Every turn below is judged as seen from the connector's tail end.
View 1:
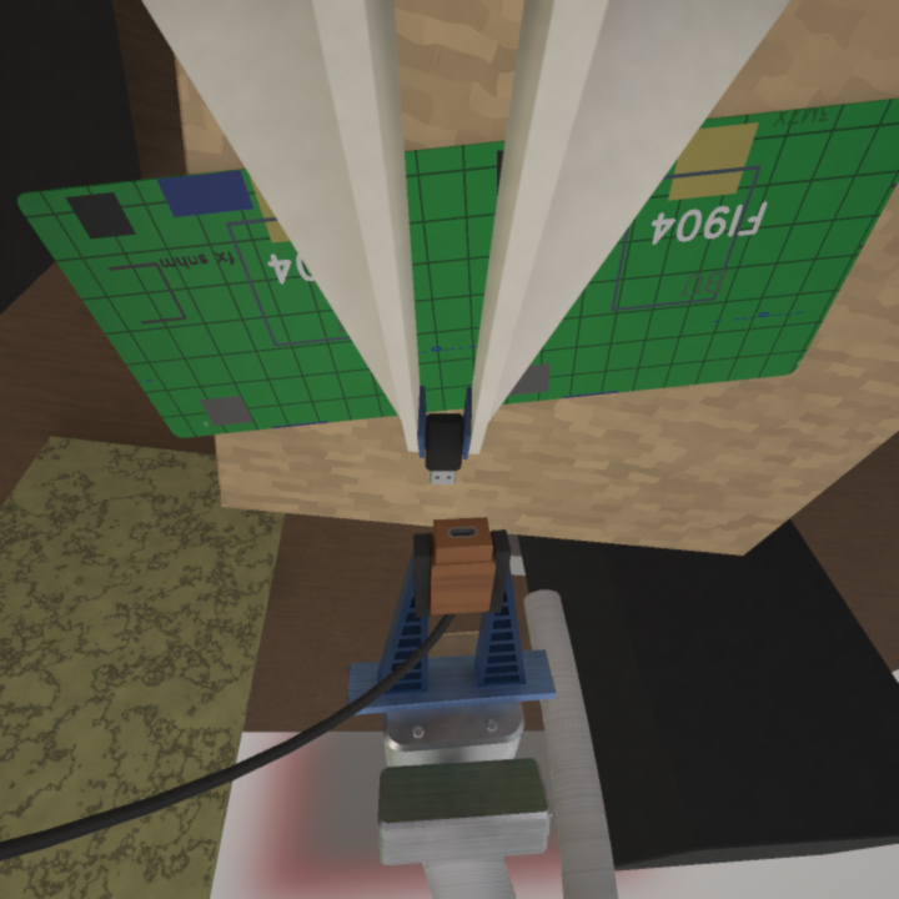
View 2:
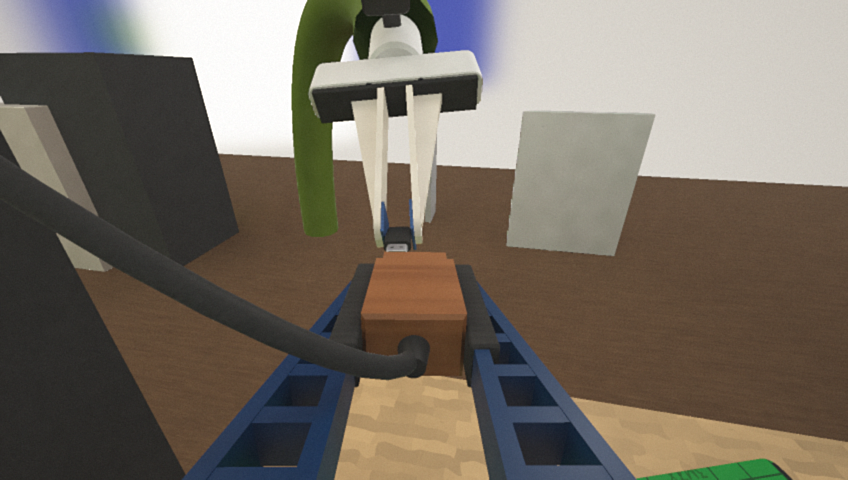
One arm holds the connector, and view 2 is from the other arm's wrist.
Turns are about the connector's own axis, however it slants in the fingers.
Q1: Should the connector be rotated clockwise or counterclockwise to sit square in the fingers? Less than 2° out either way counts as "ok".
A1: clockwise
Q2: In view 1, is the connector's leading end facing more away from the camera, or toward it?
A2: away
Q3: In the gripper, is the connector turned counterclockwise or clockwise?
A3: counterclockwise
